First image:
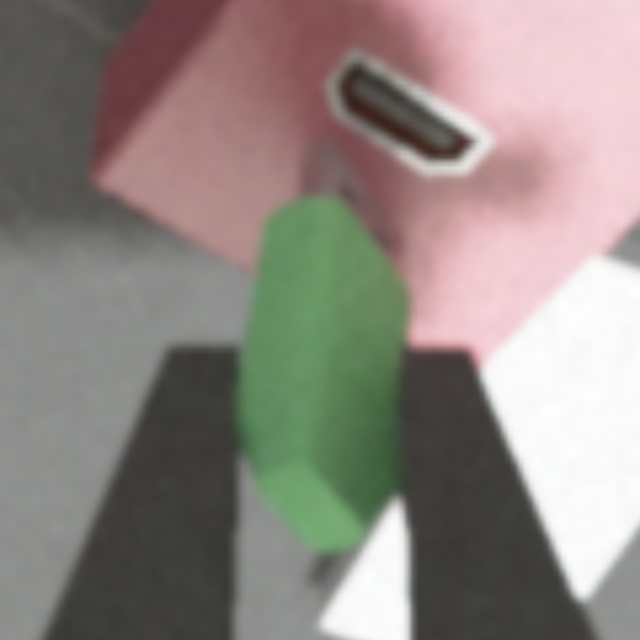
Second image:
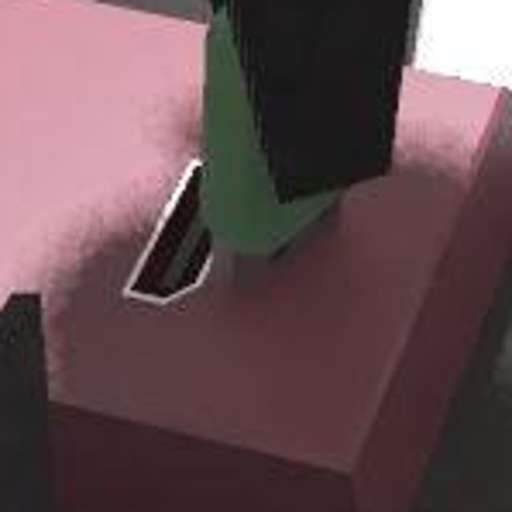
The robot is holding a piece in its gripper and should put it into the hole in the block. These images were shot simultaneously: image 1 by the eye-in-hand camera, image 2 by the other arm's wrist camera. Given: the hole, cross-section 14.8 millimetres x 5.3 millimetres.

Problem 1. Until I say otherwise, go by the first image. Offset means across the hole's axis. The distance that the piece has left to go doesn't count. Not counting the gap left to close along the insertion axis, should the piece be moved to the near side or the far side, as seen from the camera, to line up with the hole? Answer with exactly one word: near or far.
near

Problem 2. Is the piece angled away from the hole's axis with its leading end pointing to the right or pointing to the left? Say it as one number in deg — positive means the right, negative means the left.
6.7

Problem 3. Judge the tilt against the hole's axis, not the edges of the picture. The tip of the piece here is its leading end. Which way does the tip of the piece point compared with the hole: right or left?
Right

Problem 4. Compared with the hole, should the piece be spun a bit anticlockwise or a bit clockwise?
anticlockwise

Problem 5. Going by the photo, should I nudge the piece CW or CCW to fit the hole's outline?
Nudge it 22.4° CCW.

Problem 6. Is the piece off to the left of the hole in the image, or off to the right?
It's off to the left.

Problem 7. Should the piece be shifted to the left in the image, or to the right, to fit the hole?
It should be shifted to the right.

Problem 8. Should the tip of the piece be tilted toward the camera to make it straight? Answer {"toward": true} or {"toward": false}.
{"toward": false}

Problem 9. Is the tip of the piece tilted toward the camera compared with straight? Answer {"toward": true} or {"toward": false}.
{"toward": true}

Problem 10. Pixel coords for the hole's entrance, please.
[403, 119]

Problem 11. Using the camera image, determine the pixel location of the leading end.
[347, 194]

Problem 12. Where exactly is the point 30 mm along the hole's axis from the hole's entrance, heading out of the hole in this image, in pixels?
[422, 318]

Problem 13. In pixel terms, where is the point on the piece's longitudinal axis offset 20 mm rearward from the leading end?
[329, 348]

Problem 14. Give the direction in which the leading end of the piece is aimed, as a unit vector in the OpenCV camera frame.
[0.09, -0.74, 0.67]

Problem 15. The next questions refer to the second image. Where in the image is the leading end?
[283, 244]

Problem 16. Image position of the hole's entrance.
[190, 233]

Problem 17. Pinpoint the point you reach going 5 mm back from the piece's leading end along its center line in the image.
[286, 211]

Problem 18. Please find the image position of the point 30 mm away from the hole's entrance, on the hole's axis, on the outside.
[137, 3]

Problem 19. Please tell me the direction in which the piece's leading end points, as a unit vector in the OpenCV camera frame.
[-0.15, 0.65, 0.74]

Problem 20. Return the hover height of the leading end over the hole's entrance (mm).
1.0

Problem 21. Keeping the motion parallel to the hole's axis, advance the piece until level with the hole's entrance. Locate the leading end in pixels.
[285, 251]

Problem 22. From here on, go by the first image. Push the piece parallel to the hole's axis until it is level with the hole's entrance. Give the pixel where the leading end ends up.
[347, 188]
